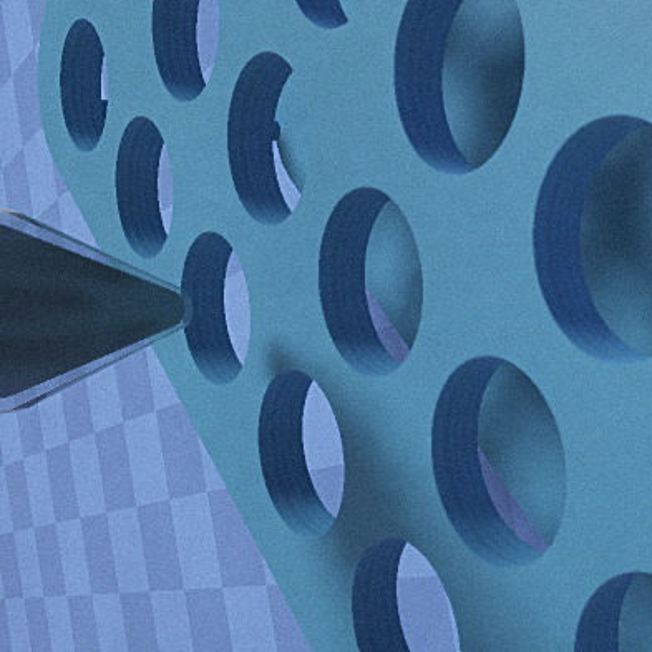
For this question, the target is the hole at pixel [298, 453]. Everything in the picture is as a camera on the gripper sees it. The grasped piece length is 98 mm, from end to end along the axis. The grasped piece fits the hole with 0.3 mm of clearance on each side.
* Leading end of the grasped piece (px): [176, 308]
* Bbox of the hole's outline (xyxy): [258, 369, 344, 538]
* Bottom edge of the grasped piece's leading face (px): [178, 329]
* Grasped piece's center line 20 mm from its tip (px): [7, 310]
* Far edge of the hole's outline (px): [259, 454]
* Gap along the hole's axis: 9.4 mm
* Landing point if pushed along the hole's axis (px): [251, 304]
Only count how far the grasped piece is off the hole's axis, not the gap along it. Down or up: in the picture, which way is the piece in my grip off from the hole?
up
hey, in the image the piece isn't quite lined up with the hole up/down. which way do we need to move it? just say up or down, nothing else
down
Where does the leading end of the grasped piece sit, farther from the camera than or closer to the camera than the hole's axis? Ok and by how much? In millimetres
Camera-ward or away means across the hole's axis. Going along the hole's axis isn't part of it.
Farther, 8.8 mm
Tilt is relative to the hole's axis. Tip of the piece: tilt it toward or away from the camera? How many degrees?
Toward, 19°
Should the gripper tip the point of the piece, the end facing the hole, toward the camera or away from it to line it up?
Toward the camera
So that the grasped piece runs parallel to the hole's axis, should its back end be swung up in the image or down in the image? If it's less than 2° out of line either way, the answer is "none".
none
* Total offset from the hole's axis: 23.4 mm
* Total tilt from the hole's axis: 19°
